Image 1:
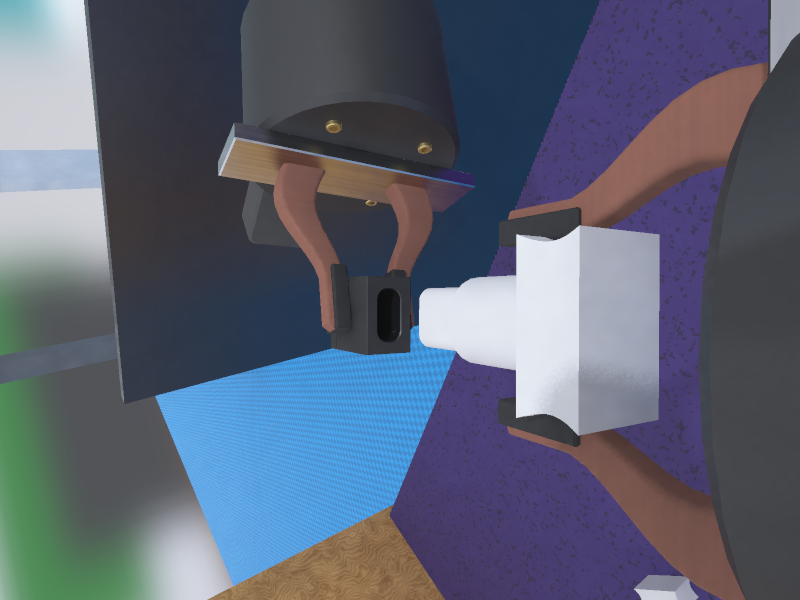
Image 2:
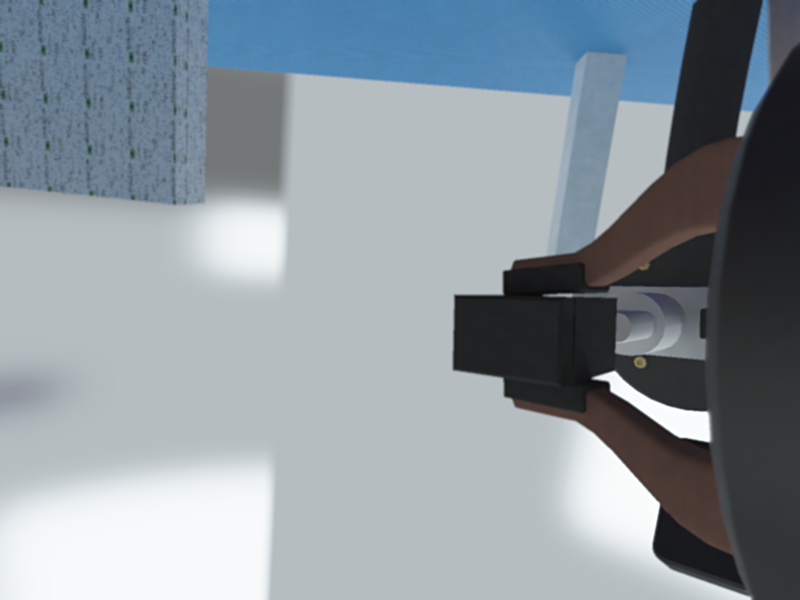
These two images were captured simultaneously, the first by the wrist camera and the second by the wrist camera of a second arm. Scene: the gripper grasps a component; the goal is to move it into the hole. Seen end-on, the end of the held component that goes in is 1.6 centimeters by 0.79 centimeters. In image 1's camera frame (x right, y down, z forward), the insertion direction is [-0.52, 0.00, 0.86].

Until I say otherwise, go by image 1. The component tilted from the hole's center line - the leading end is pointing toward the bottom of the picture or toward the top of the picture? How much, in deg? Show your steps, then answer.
Leading end at [430, 317]
50 mm back along its center line: [579, 326]
If it were straight, that would be at [579, 325]
The difference has a component of 0.9 px toward the bottom of the picture
At about 5.23 px/mm, that's 0.9 / 5.23 = 0.2 mm
Its rear end leans asin(0.2 / 50) = 0° that way
So: 0°

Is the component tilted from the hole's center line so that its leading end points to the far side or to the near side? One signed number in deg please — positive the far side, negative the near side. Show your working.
If it were straight, the component would be seen about 35° from end-on
It's seen about 35° from end-on
Its rear end leans 35 - 35 = 0°
So: 0

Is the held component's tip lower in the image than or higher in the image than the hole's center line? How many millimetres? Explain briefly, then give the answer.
Leading end at [430, 317], hole at [389, 315]
Gap along the axis ≈ 22.4 mm
Pushed straight in, it lands at [389, 315]
Its miss has a component of 0.1 px toward the bottom of the picture
Scale that way ≈ 3.22 px/mm
Offset = 0.1 / 3.22 = 0.0 mm
So: 0.0 mm
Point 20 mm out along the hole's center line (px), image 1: [425, 317]
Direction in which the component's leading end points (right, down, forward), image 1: [-0.52, 0.00, 0.86]
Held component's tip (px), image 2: [600, 326]
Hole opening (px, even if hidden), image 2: [563, 330]
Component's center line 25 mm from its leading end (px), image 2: [631, 323]
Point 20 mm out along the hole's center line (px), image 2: [596, 327]
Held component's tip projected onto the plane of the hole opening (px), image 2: [563, 330]
